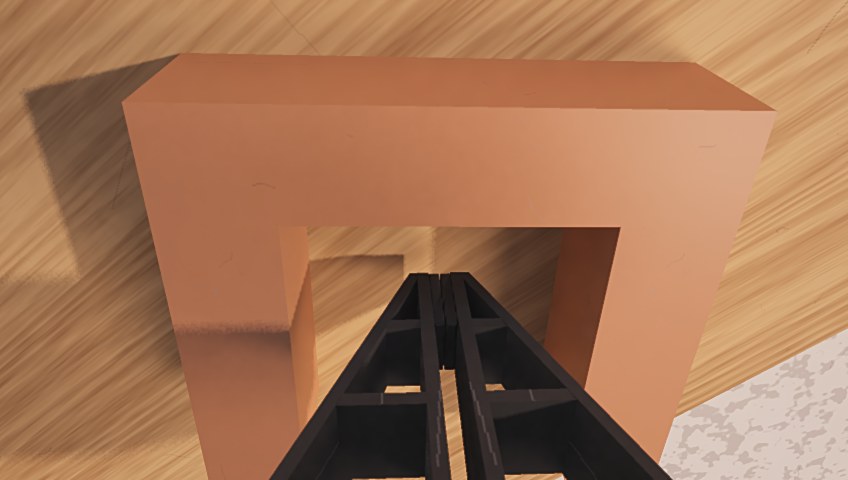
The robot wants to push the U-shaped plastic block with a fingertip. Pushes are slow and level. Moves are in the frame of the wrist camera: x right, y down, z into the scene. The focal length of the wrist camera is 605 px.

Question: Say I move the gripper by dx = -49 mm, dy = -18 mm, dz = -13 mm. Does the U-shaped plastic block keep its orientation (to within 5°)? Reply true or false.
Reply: false
